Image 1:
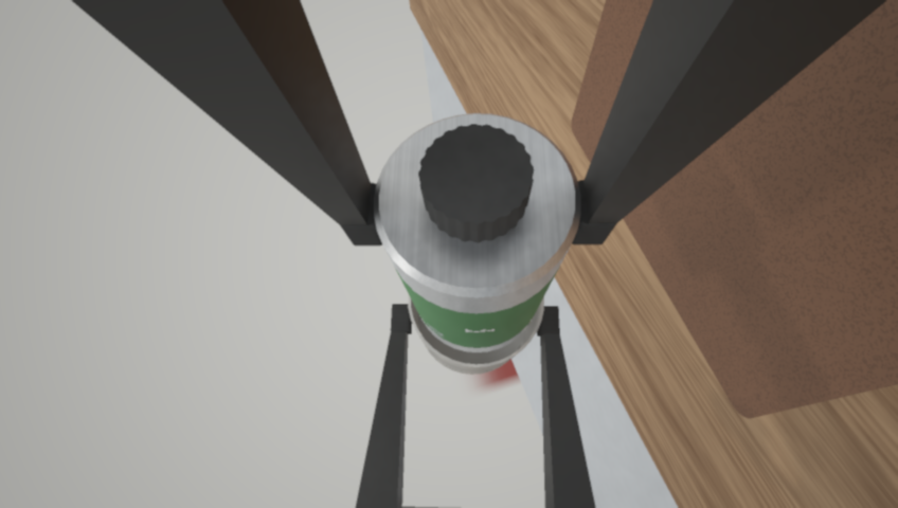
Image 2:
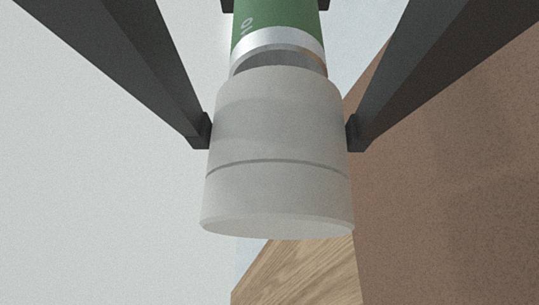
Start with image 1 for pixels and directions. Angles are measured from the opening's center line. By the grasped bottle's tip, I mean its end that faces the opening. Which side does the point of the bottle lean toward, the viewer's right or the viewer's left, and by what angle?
The viewer's right, 2°

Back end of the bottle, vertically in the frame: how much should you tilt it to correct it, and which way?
3°, down

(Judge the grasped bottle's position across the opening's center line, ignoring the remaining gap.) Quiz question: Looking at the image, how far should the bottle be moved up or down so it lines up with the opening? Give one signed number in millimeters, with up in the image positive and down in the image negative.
+0.9 mm

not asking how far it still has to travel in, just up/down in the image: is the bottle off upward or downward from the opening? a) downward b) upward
a

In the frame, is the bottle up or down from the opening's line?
It's down from the line in the frame.
